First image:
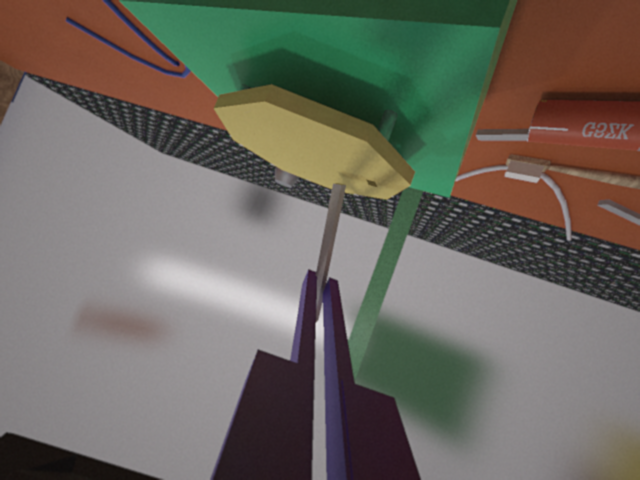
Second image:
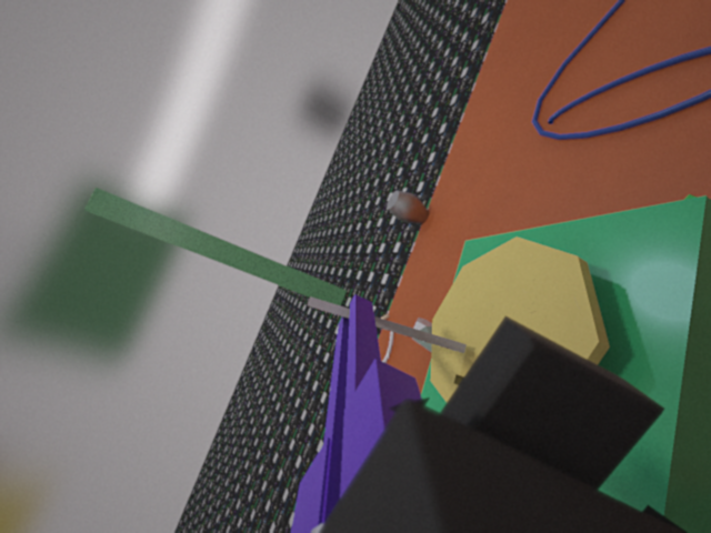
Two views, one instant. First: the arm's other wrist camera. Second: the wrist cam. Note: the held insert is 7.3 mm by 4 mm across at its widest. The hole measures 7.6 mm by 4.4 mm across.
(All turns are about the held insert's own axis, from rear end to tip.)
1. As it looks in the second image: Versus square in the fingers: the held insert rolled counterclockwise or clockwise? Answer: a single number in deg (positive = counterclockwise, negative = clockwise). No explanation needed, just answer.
21.7
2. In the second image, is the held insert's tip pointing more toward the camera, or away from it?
Away
